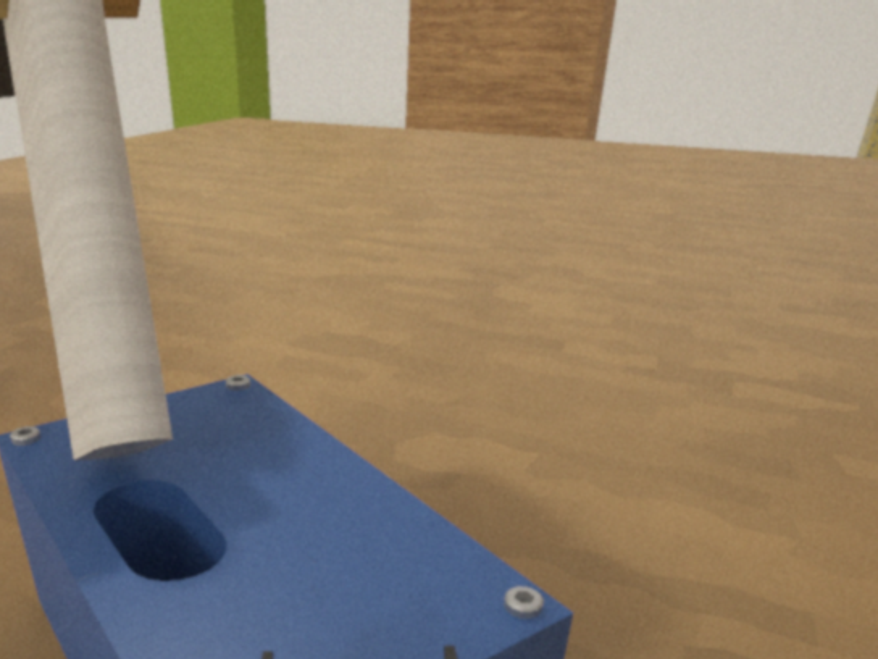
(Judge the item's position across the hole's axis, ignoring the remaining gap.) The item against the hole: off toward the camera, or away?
away

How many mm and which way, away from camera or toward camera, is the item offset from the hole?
14 mm away from the camera.

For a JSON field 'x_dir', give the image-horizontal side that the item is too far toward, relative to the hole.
left

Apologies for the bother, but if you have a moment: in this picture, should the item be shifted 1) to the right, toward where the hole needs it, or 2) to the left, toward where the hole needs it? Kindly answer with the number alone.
1

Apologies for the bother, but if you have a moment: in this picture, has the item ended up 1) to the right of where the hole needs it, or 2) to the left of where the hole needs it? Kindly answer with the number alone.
2

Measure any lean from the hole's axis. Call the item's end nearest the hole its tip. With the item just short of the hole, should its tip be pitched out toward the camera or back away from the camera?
Back away from the camera

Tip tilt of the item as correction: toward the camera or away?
As correction, the tip should be tilted 32° away from the camera.

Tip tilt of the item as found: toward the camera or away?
As found, the tip is tilted 32° toward the camera.
